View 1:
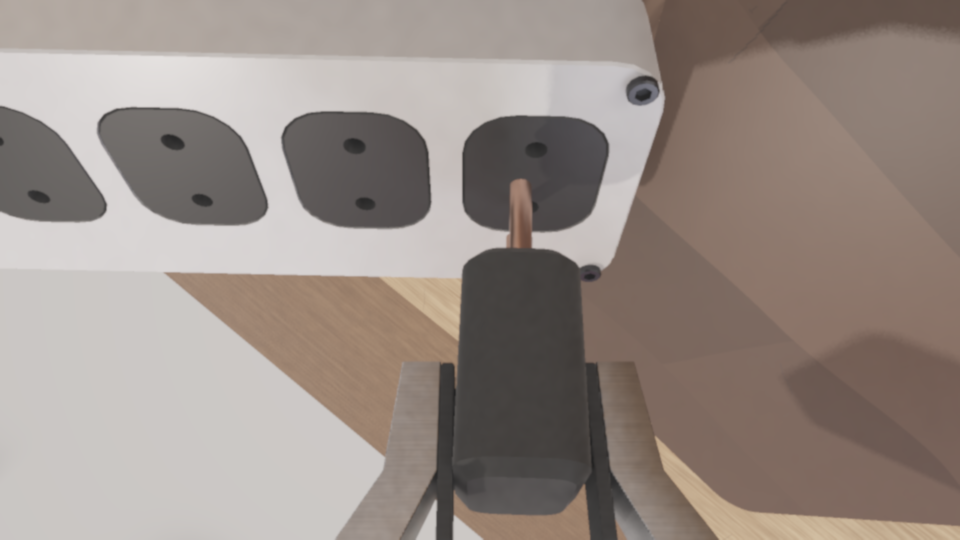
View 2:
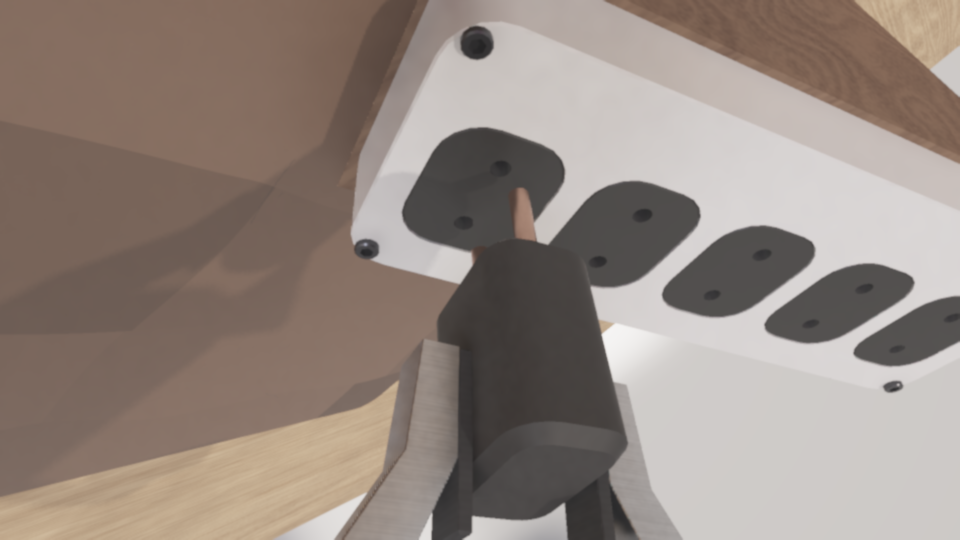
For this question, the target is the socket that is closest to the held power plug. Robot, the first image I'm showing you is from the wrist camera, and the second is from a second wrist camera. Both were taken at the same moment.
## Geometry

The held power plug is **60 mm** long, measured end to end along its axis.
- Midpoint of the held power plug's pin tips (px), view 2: (498, 223)
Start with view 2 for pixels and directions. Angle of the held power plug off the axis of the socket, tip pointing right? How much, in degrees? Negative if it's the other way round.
-2
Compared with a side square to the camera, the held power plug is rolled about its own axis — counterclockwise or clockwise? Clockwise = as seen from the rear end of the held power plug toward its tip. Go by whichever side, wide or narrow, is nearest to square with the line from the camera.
Clockwise
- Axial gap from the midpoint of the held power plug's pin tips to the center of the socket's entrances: 7.9 mm
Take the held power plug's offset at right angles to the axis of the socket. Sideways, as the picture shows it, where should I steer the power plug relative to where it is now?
Further left
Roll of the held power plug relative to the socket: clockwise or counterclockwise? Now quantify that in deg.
Counterclockwise, 1°
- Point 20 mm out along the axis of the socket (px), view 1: (535, 254)
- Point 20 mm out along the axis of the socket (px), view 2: (485, 265)
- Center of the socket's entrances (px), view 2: (481, 197)
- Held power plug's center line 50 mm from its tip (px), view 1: (518, 441)
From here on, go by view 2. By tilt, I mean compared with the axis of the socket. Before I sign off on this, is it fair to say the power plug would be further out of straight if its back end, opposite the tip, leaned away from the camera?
No
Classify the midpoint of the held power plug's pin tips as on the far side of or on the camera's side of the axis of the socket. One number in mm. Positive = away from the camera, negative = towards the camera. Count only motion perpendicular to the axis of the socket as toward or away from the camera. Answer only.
0.6
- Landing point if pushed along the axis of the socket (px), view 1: (517, 183)
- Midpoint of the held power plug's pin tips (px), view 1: (517, 211)
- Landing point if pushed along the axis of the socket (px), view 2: (496, 197)
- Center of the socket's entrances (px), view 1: (532, 180)
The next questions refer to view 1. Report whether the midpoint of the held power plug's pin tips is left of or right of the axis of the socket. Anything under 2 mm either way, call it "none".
Left
